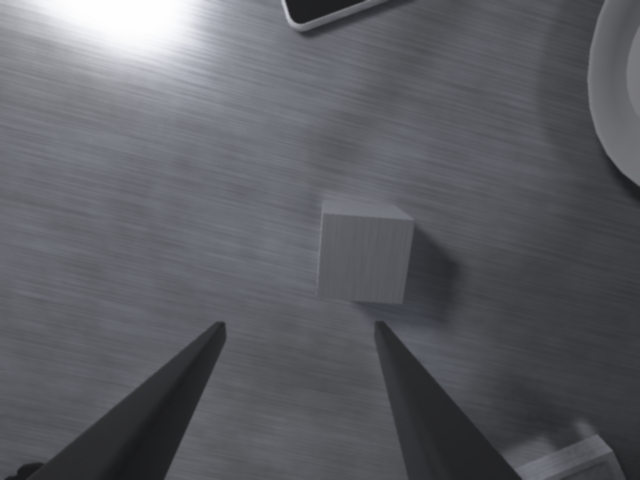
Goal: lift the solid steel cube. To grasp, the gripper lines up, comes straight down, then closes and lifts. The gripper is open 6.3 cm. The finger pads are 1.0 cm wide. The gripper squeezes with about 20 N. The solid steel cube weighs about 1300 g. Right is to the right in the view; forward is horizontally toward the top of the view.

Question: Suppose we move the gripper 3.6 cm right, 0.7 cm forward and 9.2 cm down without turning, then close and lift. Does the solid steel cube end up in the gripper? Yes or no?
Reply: Yes

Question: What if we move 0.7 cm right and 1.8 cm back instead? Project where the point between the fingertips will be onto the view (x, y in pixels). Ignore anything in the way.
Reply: [315, 366]

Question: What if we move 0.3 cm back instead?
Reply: [300, 336]

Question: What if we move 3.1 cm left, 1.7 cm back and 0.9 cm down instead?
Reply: [235, 352]

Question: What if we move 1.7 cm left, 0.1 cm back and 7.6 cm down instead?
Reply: [281, 269]

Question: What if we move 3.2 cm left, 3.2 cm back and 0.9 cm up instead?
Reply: [223, 408]

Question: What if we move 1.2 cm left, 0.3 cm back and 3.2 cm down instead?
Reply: [280, 302]

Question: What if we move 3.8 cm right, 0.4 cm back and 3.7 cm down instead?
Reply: [375, 300]

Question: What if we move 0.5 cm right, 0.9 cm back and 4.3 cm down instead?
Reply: [313, 303]
